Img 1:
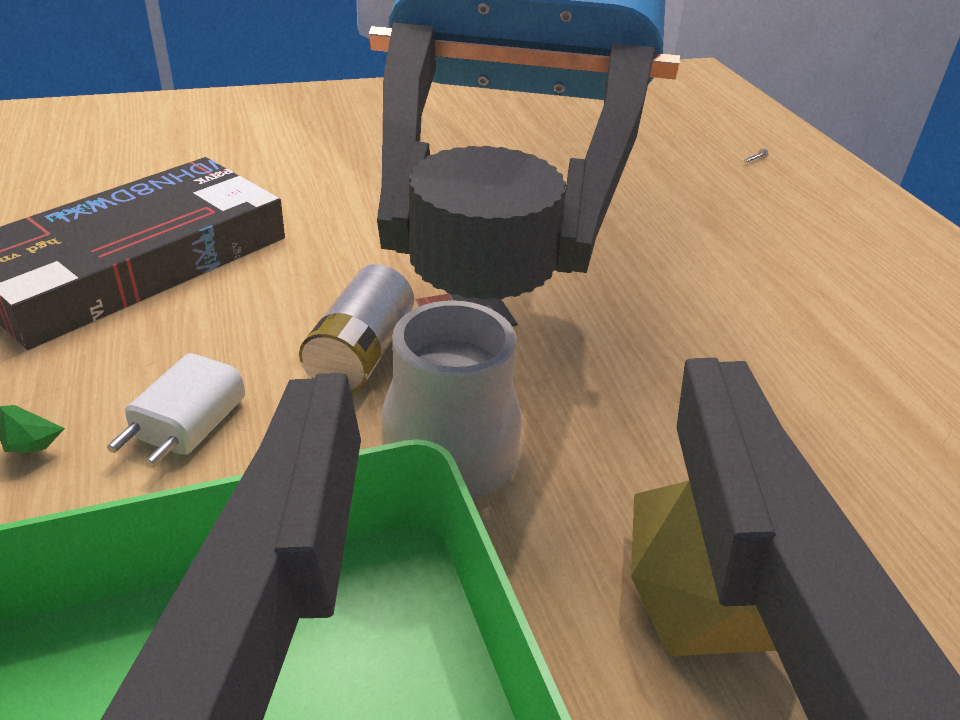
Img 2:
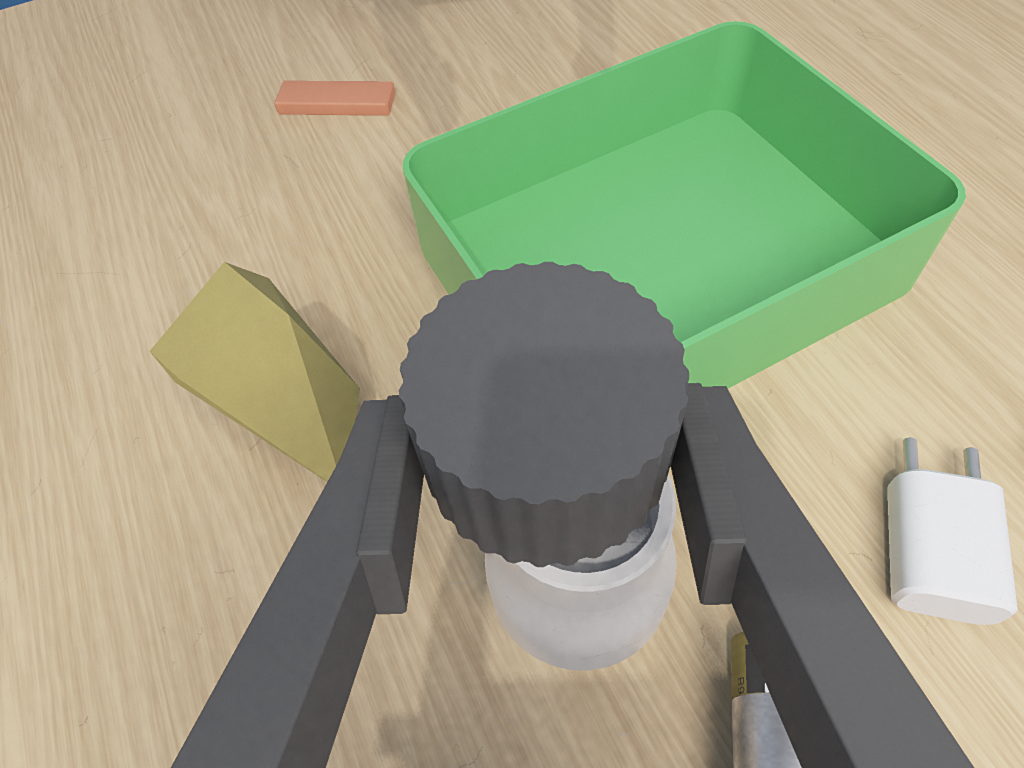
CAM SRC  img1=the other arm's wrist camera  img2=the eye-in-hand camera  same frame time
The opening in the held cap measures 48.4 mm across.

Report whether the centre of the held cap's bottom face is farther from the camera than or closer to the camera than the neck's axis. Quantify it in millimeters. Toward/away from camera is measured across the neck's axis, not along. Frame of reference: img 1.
Farther, 2 mm
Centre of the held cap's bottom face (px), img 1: (483, 257)
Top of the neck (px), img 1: (454, 334)
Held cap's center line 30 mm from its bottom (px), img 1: (487, 181)
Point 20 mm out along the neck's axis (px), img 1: (456, 291)
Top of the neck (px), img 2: (582, 498)
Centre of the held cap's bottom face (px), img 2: (545, 449)
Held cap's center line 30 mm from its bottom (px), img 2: (542, 371)
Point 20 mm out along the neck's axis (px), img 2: (584, 463)
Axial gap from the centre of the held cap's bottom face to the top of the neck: 34 mm
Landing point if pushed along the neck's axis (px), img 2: (548, 510)
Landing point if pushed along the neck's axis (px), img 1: (478, 332)
